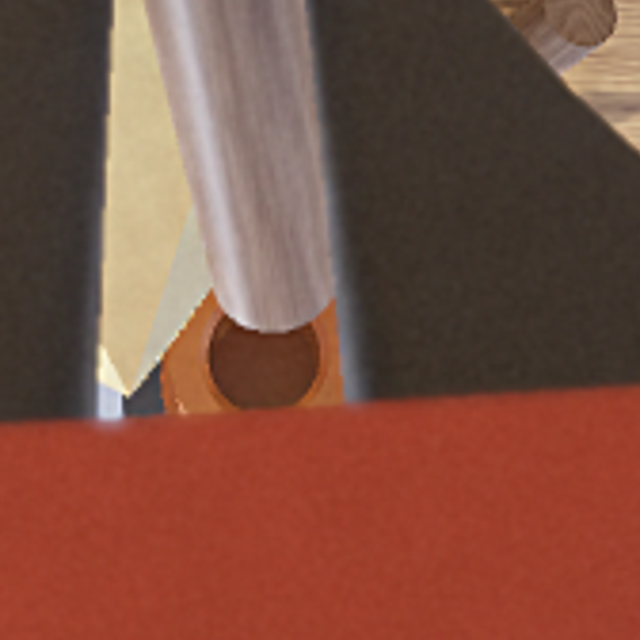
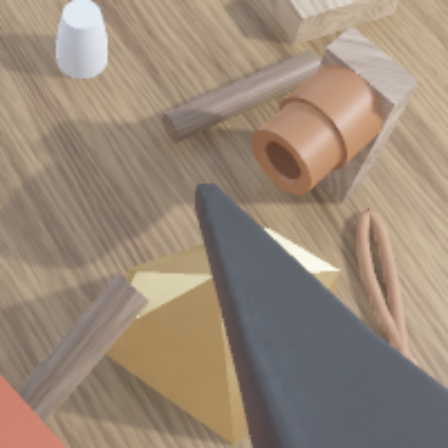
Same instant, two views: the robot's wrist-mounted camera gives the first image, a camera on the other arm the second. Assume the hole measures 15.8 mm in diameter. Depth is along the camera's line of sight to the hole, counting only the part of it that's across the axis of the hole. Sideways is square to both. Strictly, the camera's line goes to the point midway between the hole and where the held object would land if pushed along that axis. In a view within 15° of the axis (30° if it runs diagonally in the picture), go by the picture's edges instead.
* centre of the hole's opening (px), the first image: (264, 352)
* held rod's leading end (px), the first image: (275, 270)
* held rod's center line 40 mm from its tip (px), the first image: (231, 23)
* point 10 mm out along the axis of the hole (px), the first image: (265, 340)
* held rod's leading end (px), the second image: (133, 287)
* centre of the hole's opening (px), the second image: (280, 162)
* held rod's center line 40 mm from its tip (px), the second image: (47, 387)
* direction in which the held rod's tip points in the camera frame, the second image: [0.65, -0.76, 0.08]
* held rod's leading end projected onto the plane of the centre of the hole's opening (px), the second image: (281, 157)
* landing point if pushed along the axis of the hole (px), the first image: (267, 376)
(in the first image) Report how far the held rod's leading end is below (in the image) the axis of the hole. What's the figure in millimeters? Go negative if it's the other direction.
3
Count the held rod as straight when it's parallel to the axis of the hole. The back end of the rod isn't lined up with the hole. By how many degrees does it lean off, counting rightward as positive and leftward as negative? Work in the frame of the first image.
-6°
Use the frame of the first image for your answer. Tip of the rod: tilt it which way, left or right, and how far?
6° to the left
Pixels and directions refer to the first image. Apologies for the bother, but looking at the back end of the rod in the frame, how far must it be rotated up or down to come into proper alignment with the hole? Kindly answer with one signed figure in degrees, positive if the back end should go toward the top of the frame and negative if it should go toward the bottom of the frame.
-16°
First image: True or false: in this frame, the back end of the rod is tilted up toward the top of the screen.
True
